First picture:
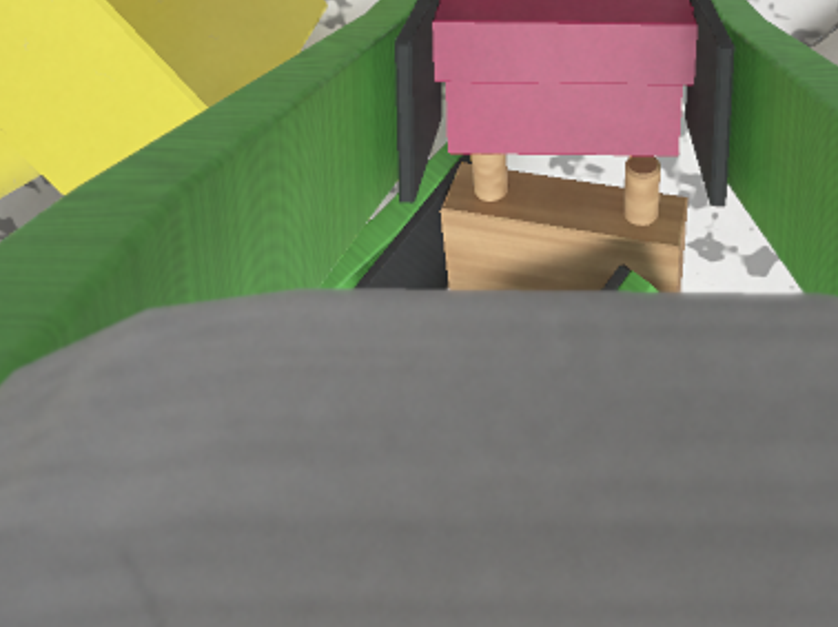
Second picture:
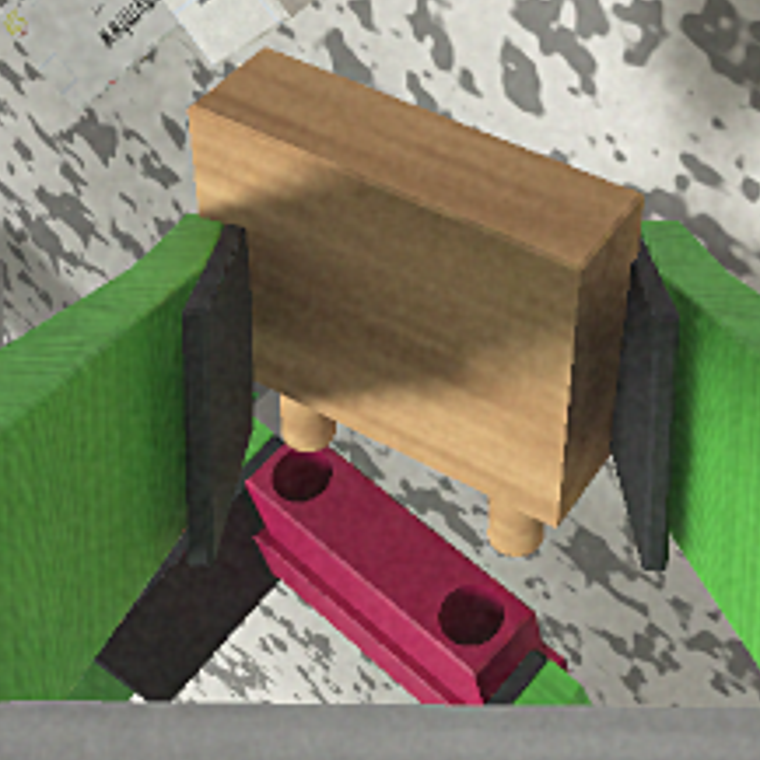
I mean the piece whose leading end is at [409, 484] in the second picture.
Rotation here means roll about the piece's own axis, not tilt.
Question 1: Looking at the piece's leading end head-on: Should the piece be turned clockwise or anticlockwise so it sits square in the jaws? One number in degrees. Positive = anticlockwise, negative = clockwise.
-32
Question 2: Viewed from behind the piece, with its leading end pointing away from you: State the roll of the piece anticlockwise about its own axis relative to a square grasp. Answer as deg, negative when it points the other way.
-32
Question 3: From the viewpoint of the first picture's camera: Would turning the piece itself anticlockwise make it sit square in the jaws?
no
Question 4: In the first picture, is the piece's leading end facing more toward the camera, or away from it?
toward
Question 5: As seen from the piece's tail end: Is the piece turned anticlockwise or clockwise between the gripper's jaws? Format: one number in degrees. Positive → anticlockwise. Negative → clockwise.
-32
